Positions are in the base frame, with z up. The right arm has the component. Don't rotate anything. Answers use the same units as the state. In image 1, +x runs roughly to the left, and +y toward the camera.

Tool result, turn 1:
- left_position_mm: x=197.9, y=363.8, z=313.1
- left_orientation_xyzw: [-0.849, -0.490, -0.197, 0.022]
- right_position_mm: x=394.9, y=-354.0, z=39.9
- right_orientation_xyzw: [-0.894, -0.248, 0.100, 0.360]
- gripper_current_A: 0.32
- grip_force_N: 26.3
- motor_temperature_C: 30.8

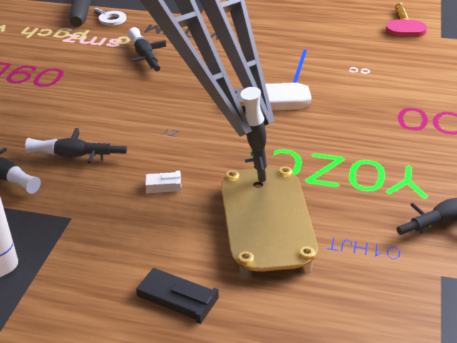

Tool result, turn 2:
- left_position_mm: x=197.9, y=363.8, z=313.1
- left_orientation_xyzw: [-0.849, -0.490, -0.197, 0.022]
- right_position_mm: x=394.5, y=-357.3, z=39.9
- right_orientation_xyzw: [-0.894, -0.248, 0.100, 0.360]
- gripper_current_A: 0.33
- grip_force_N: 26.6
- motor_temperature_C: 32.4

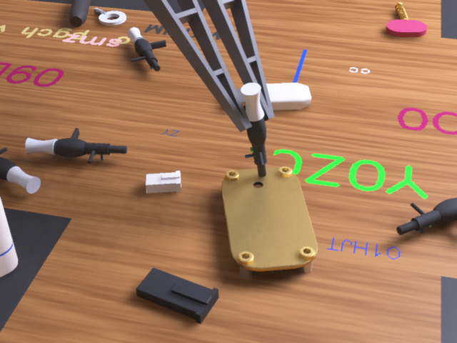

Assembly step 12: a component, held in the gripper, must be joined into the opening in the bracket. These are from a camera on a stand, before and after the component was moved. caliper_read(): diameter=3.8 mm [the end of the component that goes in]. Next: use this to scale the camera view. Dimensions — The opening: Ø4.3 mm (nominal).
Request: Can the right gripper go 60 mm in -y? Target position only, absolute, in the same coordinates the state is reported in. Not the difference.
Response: x=394.5, y=-417.3, z=39.9
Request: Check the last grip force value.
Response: 26.6 N
